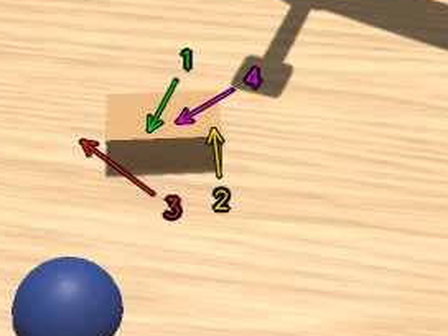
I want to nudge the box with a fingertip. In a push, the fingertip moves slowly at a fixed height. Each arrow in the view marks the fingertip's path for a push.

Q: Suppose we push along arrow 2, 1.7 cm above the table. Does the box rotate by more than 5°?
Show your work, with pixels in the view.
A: The push goes from (219, 176) to (213, 129).
In the view, it goes mostly up.
The center of mass is at (163, 130). Projected to the push's height, it's at (163, 124).
The push's line passes right of the center of mass.
Pushing up, right of the center of mass, turns it counterclockwise.
Answer: Yes
